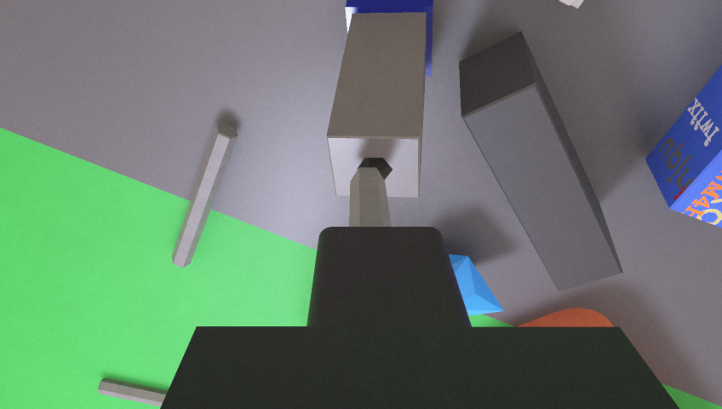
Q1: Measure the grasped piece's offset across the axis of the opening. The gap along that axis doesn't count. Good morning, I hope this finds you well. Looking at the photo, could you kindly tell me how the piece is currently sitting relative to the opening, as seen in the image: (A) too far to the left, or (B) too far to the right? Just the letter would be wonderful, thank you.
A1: A

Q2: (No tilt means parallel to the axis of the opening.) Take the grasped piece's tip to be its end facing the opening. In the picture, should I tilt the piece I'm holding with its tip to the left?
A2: No

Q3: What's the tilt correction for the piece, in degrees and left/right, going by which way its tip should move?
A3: 4° right

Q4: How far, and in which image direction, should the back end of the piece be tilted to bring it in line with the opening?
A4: 4° to the left

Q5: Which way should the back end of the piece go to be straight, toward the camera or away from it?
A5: Away from the camera, by 27°.

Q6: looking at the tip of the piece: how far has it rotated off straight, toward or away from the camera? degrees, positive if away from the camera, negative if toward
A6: +27°

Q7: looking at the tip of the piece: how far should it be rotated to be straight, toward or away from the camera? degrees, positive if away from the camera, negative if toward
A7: -27°
